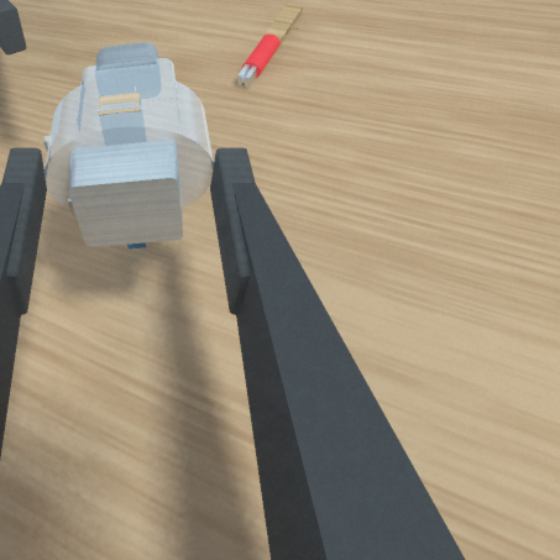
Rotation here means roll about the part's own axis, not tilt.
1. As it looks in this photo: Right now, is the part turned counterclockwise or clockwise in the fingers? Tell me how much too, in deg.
8° counterclockwise
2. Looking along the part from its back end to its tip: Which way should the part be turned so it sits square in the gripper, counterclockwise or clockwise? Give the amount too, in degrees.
8° clockwise
